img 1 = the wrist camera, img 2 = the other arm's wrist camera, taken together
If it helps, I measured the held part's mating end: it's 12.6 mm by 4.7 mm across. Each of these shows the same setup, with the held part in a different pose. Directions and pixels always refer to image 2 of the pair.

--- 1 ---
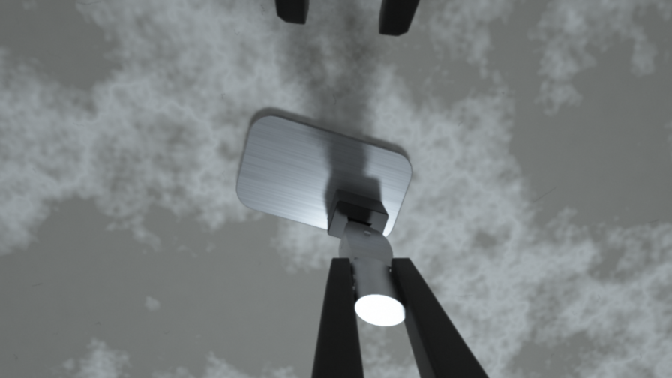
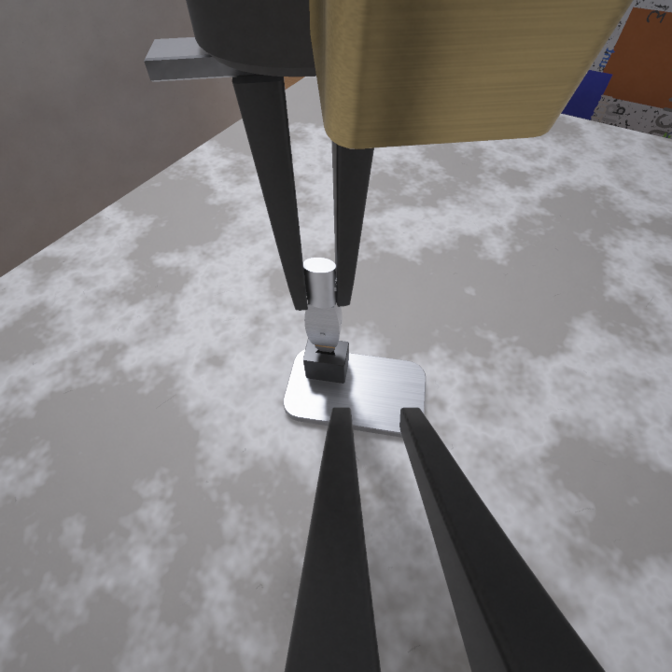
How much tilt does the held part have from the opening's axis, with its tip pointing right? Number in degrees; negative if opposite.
0
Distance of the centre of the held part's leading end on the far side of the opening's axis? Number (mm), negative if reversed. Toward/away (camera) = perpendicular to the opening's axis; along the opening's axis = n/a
0
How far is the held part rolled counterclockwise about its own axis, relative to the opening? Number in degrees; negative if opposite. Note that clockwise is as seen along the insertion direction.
0
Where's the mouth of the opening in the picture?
(326, 350)
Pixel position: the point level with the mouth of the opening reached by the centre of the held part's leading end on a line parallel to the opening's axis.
(326, 350)

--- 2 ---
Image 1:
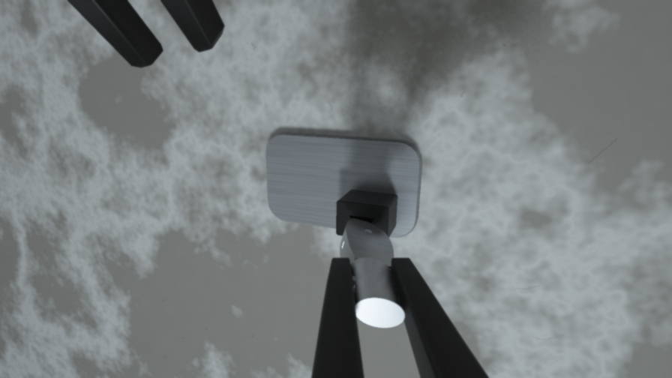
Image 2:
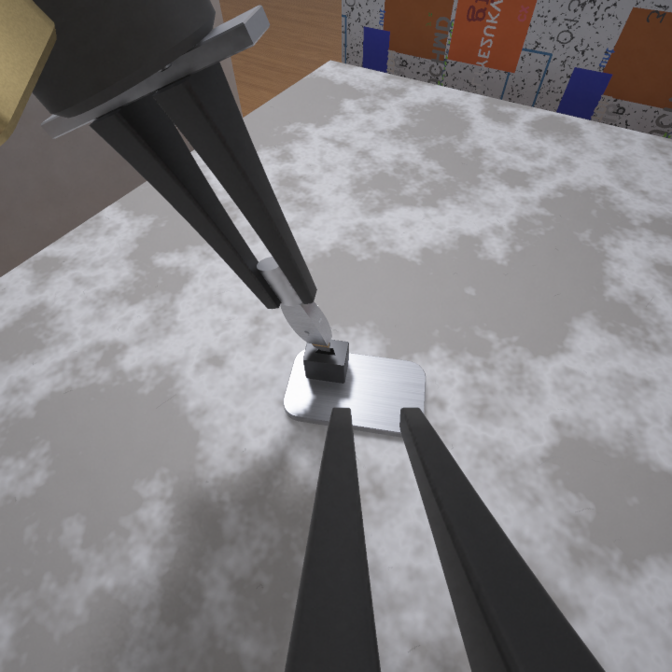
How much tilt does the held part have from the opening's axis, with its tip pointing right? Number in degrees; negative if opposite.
20
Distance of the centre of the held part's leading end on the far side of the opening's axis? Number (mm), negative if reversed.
0
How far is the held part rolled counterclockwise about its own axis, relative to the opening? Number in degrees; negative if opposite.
-15
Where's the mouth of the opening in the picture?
(326, 350)
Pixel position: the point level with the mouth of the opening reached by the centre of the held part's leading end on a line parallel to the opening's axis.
(326, 350)

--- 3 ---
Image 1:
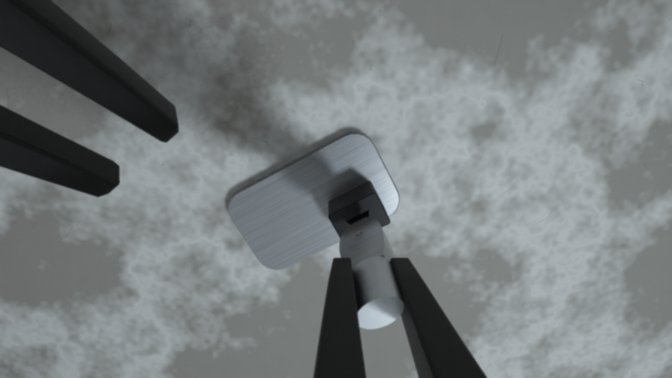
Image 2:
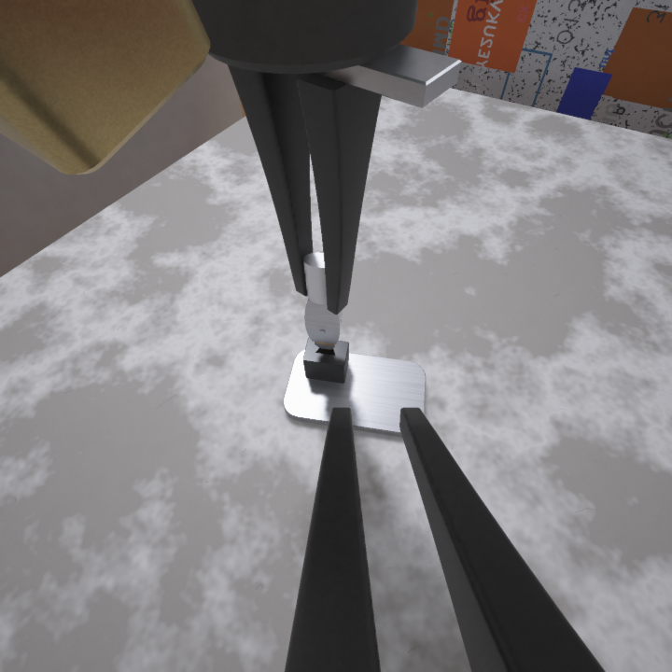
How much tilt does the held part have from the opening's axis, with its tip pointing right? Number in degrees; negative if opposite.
0
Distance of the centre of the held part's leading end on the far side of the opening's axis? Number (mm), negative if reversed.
0
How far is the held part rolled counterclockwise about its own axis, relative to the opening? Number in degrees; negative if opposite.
0
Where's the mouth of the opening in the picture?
(326, 350)
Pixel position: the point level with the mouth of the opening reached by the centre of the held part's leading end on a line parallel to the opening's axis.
(326, 350)

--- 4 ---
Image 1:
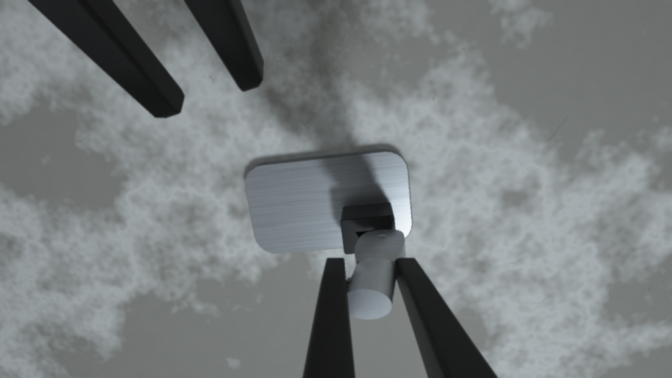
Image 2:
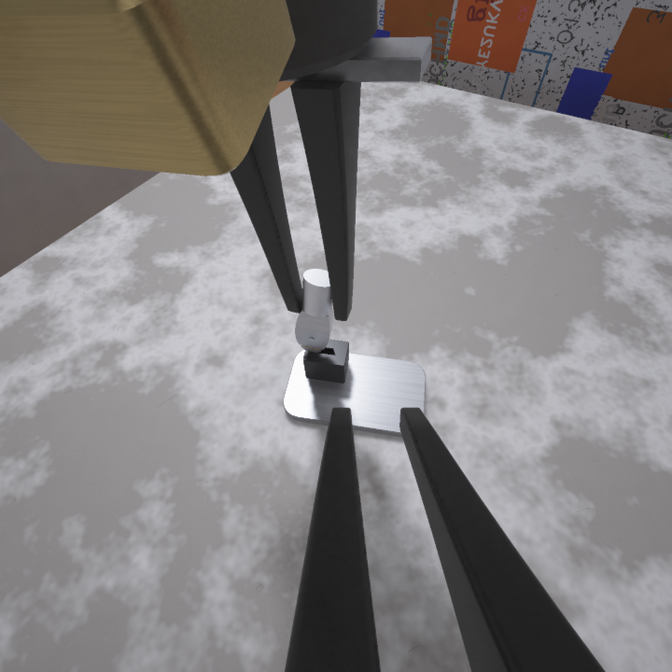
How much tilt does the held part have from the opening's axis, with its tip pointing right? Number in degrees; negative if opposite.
-7
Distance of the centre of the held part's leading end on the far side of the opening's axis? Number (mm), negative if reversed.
1
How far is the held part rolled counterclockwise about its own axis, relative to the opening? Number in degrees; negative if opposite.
-1
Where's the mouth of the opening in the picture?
(326, 350)
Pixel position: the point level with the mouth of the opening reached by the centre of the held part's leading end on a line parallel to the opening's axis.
(311, 350)

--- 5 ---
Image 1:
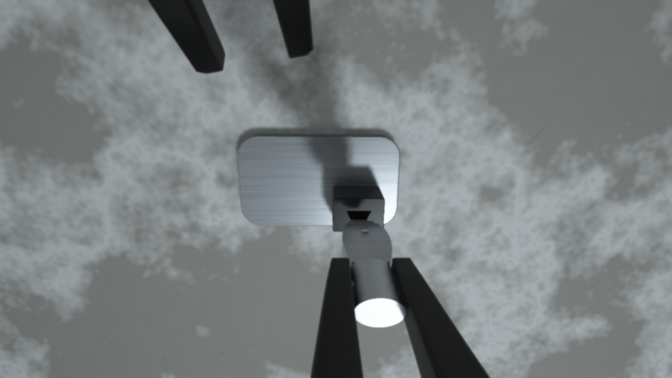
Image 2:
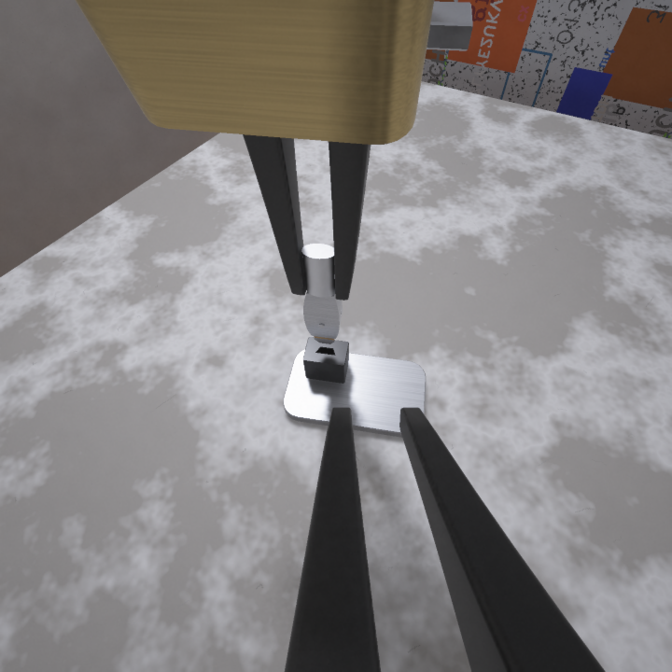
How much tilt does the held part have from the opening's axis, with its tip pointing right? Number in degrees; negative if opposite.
0
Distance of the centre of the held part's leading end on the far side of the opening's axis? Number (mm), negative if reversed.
0
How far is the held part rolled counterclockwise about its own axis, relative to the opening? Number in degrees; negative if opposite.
0
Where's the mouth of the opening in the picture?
(326, 350)
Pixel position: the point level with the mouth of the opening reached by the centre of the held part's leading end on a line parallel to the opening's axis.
(326, 350)

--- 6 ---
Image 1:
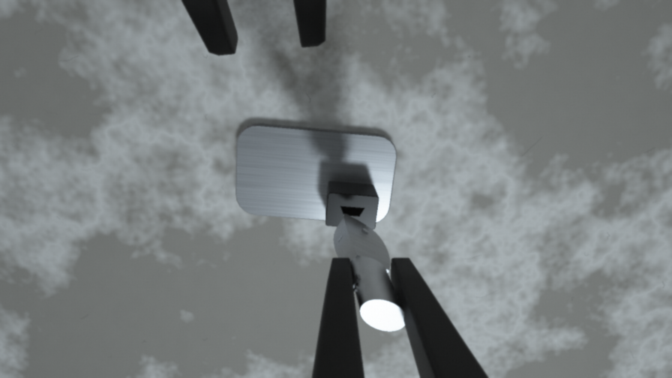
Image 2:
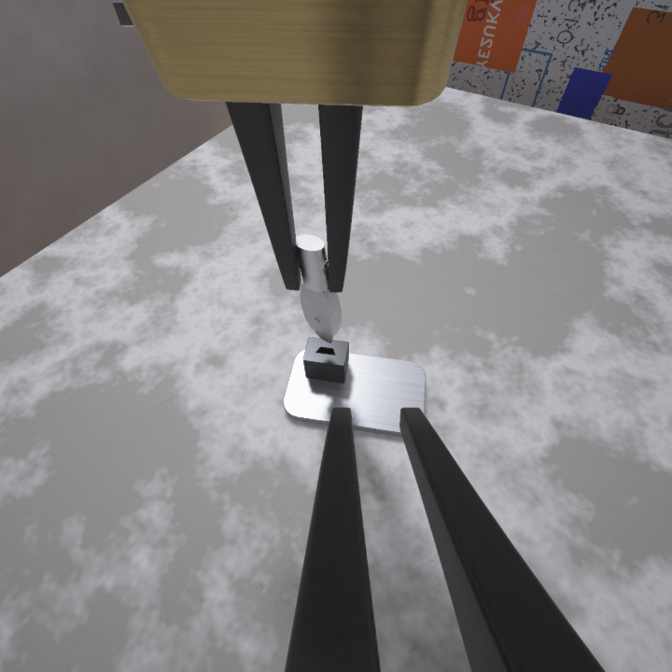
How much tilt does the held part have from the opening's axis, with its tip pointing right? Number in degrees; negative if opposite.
4
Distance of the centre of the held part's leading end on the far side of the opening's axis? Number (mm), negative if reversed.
-1
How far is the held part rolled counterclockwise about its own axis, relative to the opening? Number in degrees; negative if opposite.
-25
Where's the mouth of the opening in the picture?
(326, 350)
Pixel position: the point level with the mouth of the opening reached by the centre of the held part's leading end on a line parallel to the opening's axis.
(327, 351)
